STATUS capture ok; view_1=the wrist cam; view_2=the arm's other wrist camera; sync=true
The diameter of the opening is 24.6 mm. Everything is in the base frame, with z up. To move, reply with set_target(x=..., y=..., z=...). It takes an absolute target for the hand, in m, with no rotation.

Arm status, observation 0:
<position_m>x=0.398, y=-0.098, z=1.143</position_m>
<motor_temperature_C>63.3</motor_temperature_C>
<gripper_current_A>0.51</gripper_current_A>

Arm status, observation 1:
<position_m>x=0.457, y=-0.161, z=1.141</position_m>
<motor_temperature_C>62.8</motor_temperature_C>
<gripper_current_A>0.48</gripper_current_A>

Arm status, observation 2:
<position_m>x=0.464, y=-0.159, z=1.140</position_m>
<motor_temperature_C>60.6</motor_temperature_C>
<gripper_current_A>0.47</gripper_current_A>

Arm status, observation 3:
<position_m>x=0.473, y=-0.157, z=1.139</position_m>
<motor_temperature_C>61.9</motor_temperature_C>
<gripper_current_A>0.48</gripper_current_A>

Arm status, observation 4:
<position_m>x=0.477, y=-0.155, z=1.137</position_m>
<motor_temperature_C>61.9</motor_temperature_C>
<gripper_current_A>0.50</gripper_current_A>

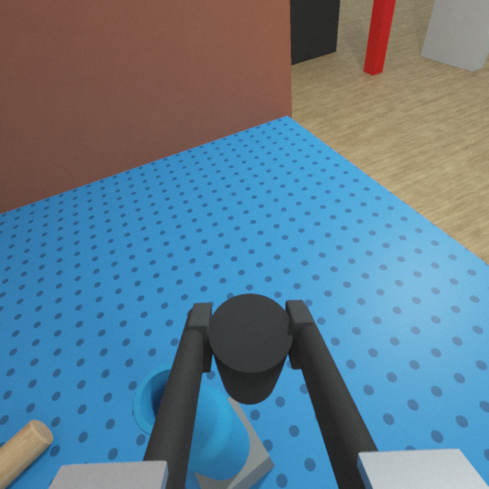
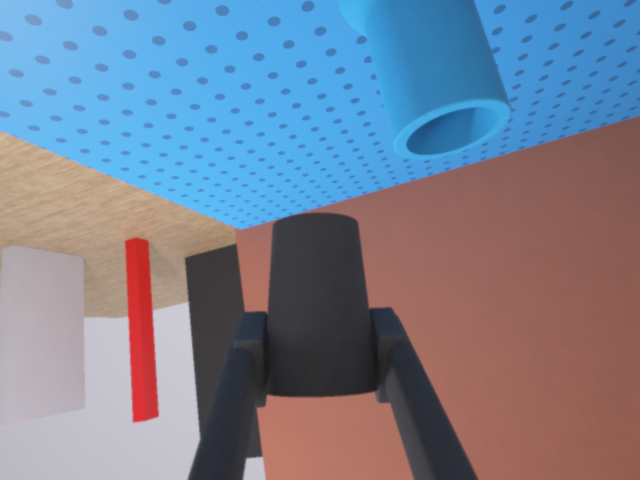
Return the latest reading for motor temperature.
61.9 C

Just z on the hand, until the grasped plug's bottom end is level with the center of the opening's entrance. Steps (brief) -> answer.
Now at x=0.477, y=-0.155, z=1.137
Move by x=0.000, y=0.000, z=-0.020
x: 0.477 + 0.000 = 0.477
y: -0.155 + 0.000 = -0.155
z: 1.137 - 0.020 = 1.117
Answer: set_target(x=0.477, y=-0.155, z=1.117)
